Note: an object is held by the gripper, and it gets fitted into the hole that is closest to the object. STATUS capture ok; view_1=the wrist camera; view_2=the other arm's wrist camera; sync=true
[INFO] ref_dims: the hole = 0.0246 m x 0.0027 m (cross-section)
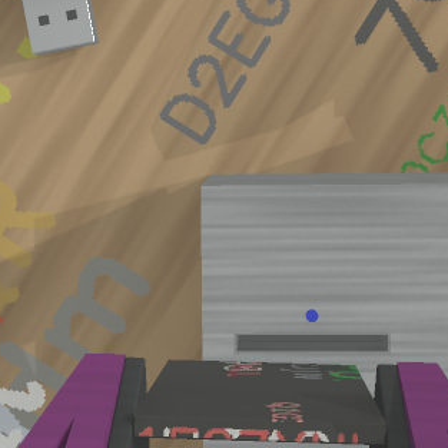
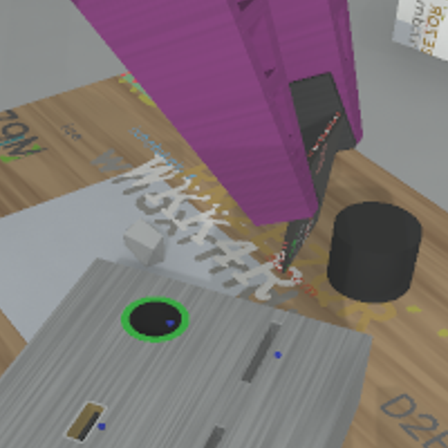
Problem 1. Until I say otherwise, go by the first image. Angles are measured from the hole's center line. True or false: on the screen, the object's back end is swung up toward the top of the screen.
True
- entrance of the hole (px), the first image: (312, 343)
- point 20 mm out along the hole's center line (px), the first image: (318, 379)
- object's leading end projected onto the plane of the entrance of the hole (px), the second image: (286, 336)
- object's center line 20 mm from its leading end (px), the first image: (260, 403)
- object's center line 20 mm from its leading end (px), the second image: (314, 179)

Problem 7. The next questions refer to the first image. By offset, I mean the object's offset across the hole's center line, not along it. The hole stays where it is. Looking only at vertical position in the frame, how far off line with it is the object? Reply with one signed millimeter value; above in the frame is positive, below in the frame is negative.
+4.3 mm

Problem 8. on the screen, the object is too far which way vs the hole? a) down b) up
b
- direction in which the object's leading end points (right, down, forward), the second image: [-0.08, 0.68, 0.72]
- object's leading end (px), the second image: (297, 245)
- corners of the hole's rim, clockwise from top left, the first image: (236, 335), (388, 335), (388, 351), (236, 352)
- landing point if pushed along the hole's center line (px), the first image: (262, 316)
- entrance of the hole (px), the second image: (261, 350)
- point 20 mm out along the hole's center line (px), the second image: (267, 293)
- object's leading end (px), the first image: (261, 370)

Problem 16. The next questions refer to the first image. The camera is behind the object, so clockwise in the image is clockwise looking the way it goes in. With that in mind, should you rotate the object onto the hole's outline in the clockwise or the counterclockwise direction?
Rotate it in the counterclockwise direction.
